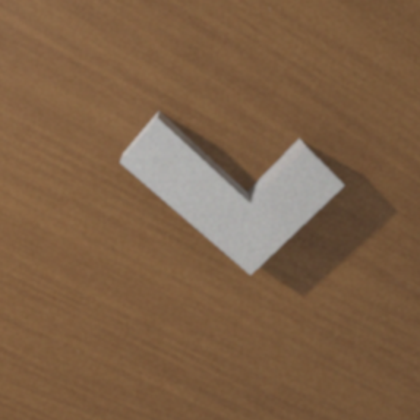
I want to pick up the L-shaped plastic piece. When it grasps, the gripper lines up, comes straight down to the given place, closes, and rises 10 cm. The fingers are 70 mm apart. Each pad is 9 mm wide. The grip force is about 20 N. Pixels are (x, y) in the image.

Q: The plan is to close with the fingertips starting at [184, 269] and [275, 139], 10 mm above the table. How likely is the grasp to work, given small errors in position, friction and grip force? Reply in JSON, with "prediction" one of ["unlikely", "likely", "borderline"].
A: {"prediction": "likely"}
